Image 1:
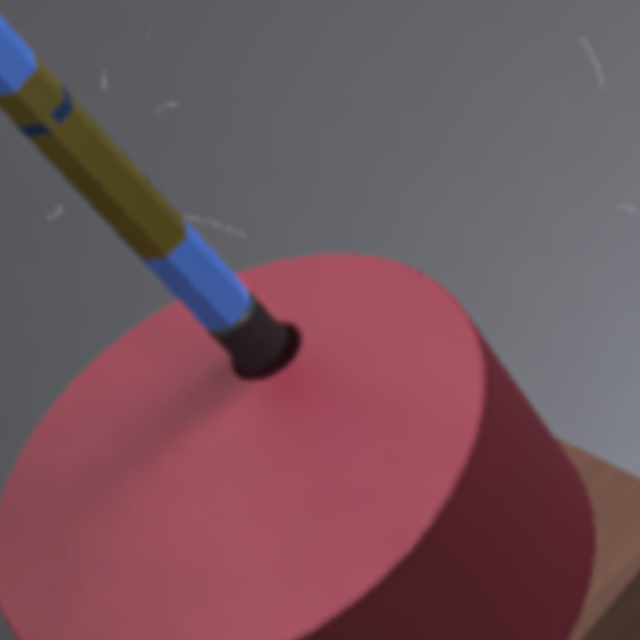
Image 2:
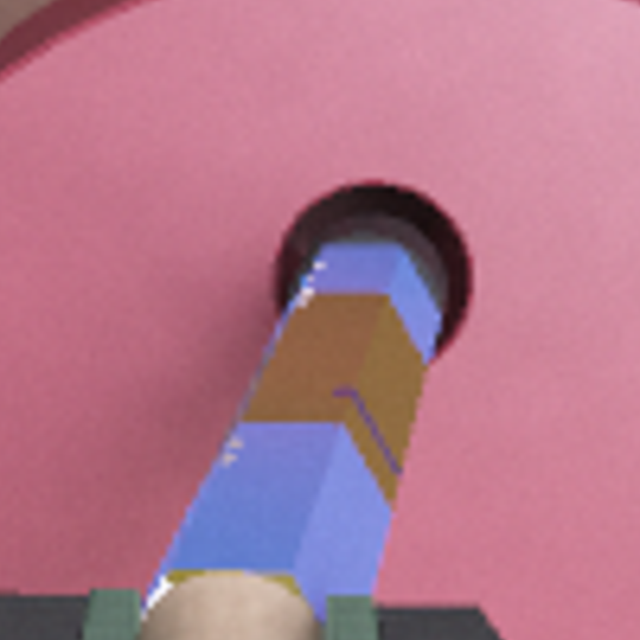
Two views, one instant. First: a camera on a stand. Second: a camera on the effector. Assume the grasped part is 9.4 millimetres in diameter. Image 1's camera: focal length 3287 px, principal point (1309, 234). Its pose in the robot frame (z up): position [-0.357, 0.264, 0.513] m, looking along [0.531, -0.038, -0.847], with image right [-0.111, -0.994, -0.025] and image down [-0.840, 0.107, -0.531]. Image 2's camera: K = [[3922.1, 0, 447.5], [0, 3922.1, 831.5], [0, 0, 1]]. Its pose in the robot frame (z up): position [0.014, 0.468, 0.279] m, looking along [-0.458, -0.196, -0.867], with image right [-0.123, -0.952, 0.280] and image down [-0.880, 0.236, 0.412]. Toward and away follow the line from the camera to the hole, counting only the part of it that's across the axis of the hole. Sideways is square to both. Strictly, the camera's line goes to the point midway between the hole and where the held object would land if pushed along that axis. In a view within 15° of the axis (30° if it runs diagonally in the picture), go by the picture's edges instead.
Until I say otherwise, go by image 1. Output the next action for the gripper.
Tilt the grasped part's back end 3° to the right and 4° toward the viewer, pivoting on its leading end. Then slide it straight in.
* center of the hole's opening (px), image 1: (266, 350)
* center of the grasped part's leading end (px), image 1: (264, 350)
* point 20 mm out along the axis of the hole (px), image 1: (205, 274)
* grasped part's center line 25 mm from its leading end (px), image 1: (177, 254)
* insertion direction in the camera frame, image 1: [0.25, 0.64, 0.73]
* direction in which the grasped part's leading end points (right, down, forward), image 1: [0.33, 0.63, 0.70]
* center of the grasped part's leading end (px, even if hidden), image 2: (373, 286)
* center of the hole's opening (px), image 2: (373, 282)
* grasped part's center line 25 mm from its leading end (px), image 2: (348, 353)
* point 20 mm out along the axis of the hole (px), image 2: (383, 335)
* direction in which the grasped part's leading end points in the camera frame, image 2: [0.04, -0.28, 0.96]
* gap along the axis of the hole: 0.5 mm
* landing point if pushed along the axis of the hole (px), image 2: (373, 285)
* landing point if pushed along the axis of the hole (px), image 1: (265, 351)
